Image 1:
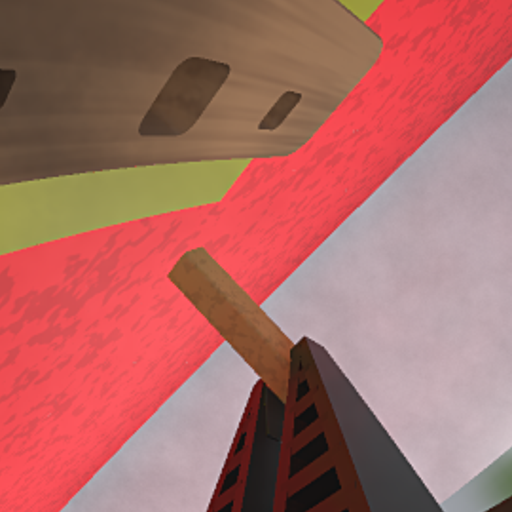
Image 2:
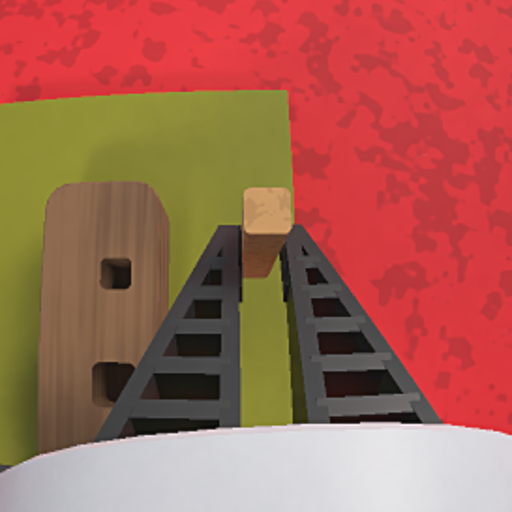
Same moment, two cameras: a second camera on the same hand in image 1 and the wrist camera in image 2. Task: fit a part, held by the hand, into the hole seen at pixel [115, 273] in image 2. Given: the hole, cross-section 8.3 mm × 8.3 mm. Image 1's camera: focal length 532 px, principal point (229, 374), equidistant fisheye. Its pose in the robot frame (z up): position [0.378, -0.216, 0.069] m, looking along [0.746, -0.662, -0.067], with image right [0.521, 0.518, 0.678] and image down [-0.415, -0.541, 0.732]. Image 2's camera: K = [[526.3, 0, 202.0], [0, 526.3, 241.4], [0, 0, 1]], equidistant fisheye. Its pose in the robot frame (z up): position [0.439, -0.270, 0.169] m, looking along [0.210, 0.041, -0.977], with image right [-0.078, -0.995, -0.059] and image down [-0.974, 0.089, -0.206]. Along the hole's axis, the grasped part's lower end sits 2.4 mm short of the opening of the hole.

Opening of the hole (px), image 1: (280, 111)
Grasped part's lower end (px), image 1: (184, 261)
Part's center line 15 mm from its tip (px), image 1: (236, 316)
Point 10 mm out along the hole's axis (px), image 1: (323, 149)
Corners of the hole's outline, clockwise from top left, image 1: (285, 89), (304, 94), (275, 130), (255, 128)
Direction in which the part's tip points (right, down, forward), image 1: [-0.67, -0.73, 0.07]
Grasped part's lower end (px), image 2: (254, 263)
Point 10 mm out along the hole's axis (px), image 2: (106, 267)
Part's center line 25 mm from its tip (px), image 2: (259, 243)
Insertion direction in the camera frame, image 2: [0.06, 0.21, 0.98]
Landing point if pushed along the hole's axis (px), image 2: (253, 265)
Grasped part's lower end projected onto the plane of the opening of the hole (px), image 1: (177, 253)
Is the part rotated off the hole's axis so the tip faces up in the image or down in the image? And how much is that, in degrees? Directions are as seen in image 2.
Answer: 0°
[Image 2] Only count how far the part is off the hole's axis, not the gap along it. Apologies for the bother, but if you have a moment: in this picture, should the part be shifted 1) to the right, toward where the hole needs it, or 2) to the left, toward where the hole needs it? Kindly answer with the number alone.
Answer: 2
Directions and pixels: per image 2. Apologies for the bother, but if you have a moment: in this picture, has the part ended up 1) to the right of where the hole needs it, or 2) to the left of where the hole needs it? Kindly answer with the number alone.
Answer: 1
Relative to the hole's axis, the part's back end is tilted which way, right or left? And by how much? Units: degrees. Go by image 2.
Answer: 0°
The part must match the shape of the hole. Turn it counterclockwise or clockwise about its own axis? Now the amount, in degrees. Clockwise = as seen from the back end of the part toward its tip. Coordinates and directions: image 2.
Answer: 0°
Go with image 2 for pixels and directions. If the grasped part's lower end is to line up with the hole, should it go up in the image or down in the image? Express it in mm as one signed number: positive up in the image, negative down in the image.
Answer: -1.8
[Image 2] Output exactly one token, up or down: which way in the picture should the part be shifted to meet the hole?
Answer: down
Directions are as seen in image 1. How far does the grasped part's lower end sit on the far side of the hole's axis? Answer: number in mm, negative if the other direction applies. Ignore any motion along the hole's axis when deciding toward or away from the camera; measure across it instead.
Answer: 15.6
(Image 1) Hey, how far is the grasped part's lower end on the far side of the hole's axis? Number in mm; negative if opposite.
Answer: 15.6
